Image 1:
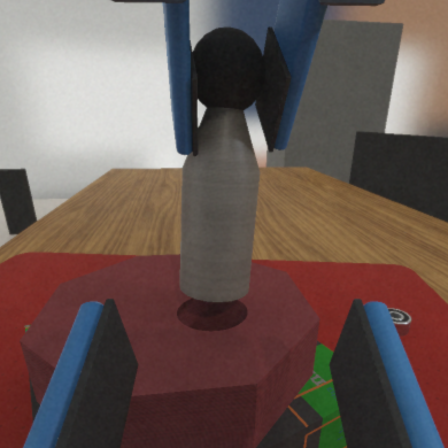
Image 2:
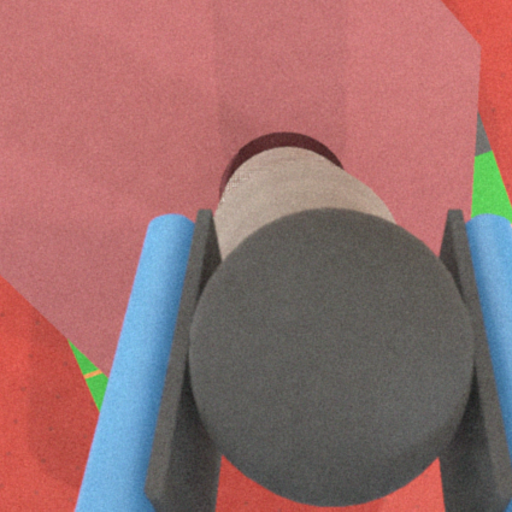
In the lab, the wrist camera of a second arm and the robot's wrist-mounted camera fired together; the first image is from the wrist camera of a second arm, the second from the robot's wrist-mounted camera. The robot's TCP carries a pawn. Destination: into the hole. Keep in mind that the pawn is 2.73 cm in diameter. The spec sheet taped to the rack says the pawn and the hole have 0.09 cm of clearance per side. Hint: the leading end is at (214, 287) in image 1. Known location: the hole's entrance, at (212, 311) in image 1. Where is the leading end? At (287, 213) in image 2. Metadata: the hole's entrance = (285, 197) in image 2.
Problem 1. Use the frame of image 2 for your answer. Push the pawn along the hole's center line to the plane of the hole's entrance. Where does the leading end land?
(288, 203)
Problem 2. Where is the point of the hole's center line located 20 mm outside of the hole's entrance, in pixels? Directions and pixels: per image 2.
(282, 215)
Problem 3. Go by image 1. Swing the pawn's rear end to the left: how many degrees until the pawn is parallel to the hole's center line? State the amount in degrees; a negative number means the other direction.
+4
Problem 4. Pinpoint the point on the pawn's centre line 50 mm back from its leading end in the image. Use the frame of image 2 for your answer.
(307, 275)
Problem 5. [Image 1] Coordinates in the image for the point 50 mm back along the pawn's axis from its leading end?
(222, 155)
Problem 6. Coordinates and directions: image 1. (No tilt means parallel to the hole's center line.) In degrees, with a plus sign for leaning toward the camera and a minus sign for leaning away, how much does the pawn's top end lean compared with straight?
-3°
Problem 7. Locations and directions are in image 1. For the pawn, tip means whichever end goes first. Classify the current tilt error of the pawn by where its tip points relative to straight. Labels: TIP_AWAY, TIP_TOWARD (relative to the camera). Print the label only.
TIP_TOWARD
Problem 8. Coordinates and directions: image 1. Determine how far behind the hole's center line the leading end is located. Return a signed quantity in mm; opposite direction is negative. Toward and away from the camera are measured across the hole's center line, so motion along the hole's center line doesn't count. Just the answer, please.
-1
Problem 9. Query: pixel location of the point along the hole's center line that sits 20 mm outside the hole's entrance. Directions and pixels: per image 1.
(211, 266)
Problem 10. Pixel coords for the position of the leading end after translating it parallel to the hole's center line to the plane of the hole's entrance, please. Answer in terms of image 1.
(214, 312)
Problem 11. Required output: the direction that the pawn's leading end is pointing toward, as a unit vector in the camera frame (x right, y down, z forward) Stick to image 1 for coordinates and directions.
[-0.07, 0.94, 0.35]
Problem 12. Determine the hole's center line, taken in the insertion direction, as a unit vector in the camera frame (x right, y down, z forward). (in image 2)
[-0.05, -0.10, 0.99]
